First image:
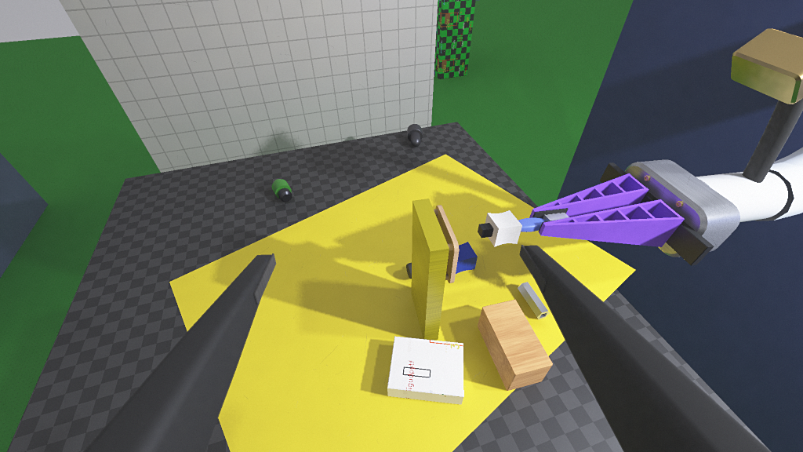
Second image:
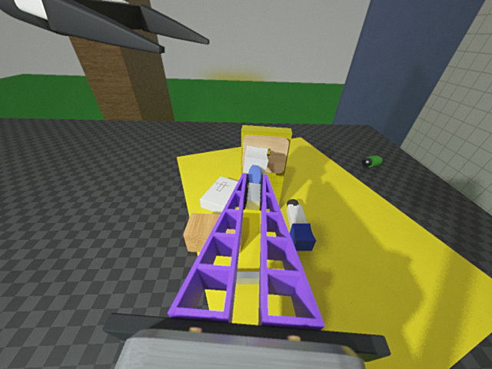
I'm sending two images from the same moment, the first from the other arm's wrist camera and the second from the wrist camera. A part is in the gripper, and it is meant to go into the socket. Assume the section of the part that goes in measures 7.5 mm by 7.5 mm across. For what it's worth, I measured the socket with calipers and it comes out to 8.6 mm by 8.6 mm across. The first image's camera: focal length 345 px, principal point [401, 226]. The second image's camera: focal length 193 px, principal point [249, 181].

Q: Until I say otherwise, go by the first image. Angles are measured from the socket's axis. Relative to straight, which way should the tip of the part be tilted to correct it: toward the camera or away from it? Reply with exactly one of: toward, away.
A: away
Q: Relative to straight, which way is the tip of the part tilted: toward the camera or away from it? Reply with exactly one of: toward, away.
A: toward
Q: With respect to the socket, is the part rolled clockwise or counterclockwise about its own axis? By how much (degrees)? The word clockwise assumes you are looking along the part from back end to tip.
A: Hard to tell from this view: somewhere between 39° clockwise and 1° clockwise. I'd look again from closer, or from another side.
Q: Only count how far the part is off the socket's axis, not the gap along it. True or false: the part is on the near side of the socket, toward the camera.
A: True
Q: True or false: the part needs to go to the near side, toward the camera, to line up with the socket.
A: False
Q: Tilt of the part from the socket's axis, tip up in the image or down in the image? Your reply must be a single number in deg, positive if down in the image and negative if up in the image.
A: -1
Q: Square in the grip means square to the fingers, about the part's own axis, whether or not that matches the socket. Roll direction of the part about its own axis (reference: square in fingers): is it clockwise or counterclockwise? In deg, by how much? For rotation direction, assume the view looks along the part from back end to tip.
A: Hard to tell from this view: somewhere between 21° clockwise and 17° counterclockwise. A closer look or another angle would help.
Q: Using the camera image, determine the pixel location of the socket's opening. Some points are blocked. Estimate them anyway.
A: [446, 237]
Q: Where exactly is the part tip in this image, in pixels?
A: [480, 231]
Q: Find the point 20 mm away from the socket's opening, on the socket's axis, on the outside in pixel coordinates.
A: [470, 233]
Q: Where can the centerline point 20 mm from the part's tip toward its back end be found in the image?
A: [504, 228]
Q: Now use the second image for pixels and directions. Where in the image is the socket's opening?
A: [266, 152]
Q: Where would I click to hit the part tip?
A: [256, 150]
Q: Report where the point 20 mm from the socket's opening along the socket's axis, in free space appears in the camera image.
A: [266, 161]
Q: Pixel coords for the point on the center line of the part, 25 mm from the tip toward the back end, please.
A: [255, 164]
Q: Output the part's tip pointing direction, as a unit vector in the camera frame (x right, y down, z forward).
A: [0.06, -0.66, 0.75]
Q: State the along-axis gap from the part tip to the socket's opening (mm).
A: 21.5
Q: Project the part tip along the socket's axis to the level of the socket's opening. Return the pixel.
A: [257, 140]
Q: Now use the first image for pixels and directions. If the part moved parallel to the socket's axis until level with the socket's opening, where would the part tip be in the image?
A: [452, 235]
